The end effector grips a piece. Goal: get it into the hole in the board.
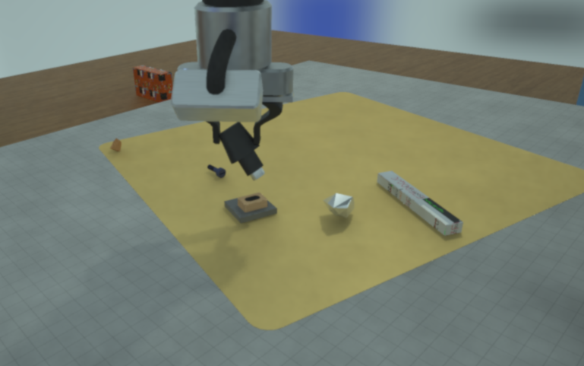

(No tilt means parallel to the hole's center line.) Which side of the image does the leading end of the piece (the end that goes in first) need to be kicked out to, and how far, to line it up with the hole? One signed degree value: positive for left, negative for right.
30°
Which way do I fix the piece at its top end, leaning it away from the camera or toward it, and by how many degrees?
Toward the camera, 12°
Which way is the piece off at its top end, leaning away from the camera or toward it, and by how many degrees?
Away from the camera, 12°
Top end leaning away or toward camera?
away
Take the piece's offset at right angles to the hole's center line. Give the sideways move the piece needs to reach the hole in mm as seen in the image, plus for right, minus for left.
-7.5 mm
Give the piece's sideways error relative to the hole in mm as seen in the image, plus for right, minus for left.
+7.5 mm
